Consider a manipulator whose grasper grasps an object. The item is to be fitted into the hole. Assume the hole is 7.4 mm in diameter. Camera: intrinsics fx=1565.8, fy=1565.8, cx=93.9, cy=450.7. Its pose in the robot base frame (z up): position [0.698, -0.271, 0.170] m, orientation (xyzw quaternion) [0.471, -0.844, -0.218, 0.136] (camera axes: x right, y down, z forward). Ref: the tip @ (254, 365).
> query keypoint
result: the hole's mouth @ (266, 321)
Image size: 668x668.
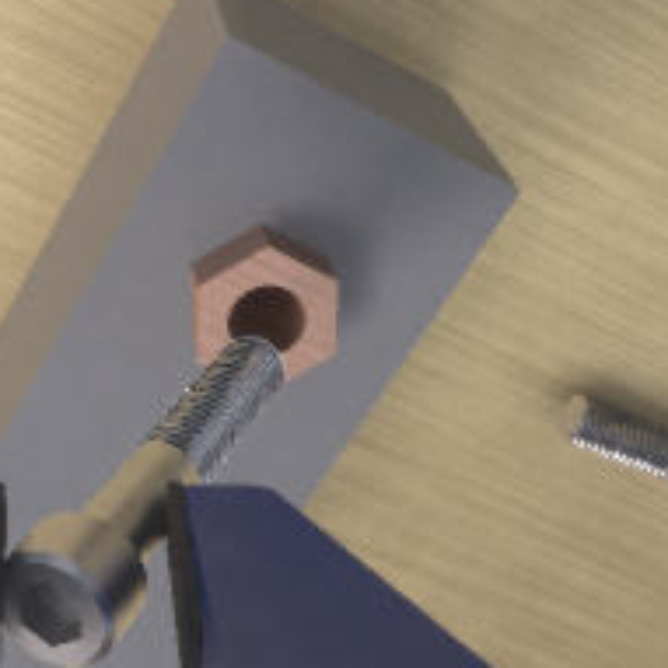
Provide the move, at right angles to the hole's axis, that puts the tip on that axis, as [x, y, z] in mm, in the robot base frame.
[-2.7, -1.4, 0.0]
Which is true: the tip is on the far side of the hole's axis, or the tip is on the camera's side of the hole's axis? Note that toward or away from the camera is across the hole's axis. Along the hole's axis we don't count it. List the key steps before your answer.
Tip at (254, 365), hole at (266, 321)
Gap along the axis ≈ 12.2 mm
Pushed straight in, it lands at (239, 306)
Its miss has a component of 22.0 px towards the camera
Scale that way ≈ 9.67 px/mm
Offset = 22.0 / 9.67 = 2.3 mm
=> Camera's side
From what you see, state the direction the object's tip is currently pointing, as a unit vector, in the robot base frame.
[-0.22, -0.39, -0.89]
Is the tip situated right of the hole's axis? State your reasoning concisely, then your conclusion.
Tip at (254, 365), hole at (266, 321)
Gap along the axis ≈ 12.2 mm
Pushed straight in, it lands at (239, 306)
Its miss has a component of 22.5 px left
Scale that way ≈ 10.79 px/mm
Offset = 22.5 / 10.79 = 2.1 mm
=> No
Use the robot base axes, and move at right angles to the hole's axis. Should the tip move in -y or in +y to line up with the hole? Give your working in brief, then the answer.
Move right ≈ 2.1 mm, along [-0.26, -0.97, 0.00]
Move away from the camera ≈ 2.3 mm, along [-0.97, 0.26, 0.00]
y: 2.1 × -0.97 + 2.3 × 0.26 = -1.4 mm
=> -y
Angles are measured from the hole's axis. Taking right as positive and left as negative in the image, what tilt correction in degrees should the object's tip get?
-26°
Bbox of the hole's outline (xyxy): [227, 285, 305, 356]
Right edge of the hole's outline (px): (305, 311)
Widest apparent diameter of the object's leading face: 67 px
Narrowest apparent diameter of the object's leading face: 57 px
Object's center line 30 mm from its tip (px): (108, 542)
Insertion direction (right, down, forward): [-0.02, -0.50, 0.87]
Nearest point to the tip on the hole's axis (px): (283, 381)
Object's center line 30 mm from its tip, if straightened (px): (302, 557)
